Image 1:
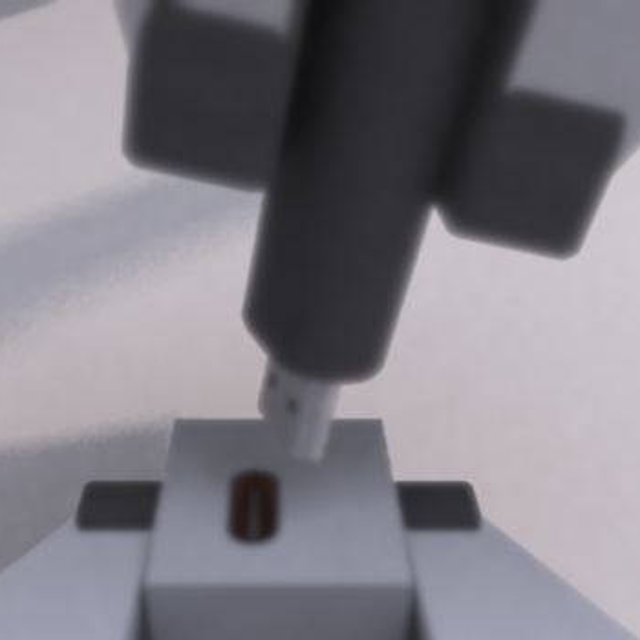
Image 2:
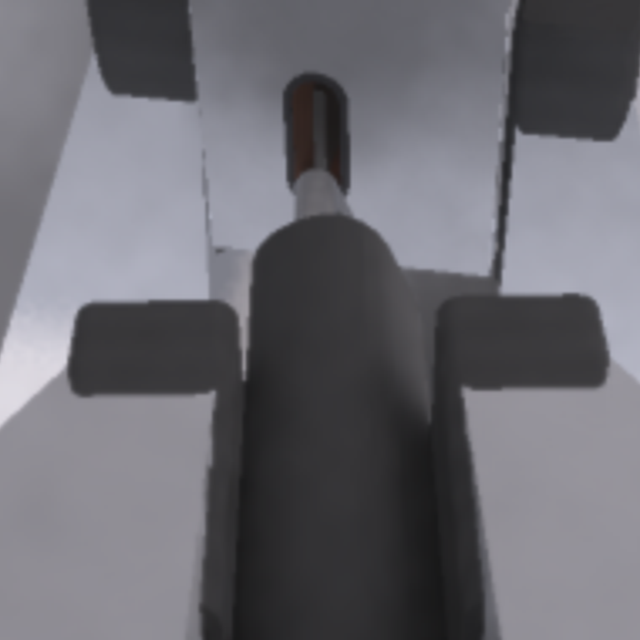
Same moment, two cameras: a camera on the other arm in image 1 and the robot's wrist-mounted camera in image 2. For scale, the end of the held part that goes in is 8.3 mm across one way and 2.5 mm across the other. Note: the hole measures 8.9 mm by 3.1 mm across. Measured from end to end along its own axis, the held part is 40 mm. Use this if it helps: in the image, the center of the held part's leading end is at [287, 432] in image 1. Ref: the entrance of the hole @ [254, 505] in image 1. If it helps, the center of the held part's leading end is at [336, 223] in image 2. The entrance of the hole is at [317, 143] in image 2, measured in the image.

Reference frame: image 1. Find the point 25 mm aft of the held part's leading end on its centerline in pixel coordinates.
[383, 41]
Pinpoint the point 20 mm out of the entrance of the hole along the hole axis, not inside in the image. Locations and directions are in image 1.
[247, 257]
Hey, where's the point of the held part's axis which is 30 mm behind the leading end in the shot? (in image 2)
[342, 591]
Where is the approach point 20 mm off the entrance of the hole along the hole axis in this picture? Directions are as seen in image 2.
[244, 345]
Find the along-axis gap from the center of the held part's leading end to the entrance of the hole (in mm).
7.3 mm
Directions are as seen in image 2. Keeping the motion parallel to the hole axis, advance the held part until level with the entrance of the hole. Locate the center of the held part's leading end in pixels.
[358, 155]
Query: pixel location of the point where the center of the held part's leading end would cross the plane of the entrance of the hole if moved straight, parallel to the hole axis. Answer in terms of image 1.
[287, 510]
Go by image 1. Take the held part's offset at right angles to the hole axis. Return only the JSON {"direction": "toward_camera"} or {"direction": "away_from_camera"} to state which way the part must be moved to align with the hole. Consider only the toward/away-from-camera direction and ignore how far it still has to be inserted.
{"direction": "away_from_camera"}
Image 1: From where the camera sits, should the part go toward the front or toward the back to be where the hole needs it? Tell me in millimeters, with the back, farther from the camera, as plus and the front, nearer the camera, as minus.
+0.7 mm
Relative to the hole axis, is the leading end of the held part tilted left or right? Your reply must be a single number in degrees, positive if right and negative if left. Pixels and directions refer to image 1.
-11.7
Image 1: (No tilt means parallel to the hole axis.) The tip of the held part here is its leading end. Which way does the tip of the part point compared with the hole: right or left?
Left
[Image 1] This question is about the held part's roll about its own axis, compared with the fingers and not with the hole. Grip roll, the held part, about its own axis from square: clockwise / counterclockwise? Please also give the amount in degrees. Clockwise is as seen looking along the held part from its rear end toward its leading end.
Counterclockwise, 23.2°
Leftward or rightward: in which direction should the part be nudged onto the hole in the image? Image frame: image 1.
Leftward
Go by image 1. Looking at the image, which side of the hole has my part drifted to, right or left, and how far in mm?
Right, 2.7 mm
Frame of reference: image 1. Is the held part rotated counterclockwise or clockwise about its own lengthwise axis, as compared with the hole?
Counterclockwise
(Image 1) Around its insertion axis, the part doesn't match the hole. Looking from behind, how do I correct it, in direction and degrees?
Clockwise by 23.2°
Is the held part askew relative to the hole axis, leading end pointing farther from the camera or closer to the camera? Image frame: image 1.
Closer
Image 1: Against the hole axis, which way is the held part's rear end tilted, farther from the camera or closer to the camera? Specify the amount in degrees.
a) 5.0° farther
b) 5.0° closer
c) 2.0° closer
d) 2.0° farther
d
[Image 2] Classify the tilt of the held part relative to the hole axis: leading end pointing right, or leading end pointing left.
Left
